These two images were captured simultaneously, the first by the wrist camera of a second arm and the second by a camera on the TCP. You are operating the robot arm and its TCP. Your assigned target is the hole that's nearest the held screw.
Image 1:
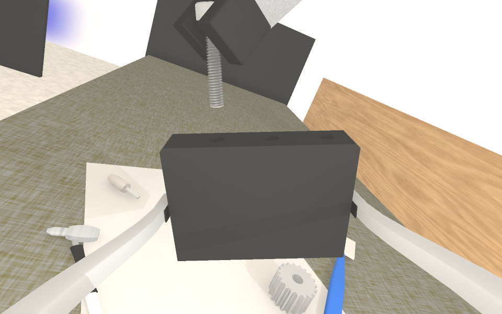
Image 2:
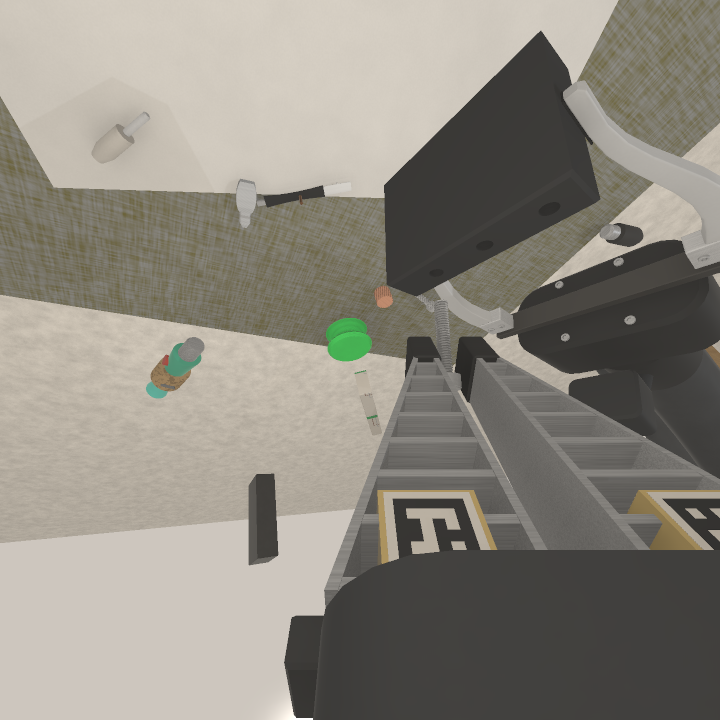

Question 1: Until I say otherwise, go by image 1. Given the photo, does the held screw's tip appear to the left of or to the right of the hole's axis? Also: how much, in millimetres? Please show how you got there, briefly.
Leading end at (216, 106), hole at (216, 139)
Gap along the axis ≈ 15.0 mm
Pushed straight in, it lands at (219, 139)
Its miss has a component of 2.6 px right
Scale that way ≈ 2.25 px/mm
Offset = 2.6 / 2.25 = 1.2 mm
Answer: Right, 1.2 mm
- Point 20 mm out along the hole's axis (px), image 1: (213, 94)
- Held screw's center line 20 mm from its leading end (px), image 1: (213, 56)
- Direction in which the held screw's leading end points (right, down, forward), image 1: [0.01, 0.92, 0.40]
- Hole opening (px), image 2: (436, 273)
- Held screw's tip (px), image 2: (440, 302)
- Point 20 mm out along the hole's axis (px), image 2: (439, 314)
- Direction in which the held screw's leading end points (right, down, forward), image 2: [0.00, -0.96, 0.30]
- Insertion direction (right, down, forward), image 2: [0.00, -0.96, 0.28]
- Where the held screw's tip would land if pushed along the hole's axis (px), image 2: (438, 271)
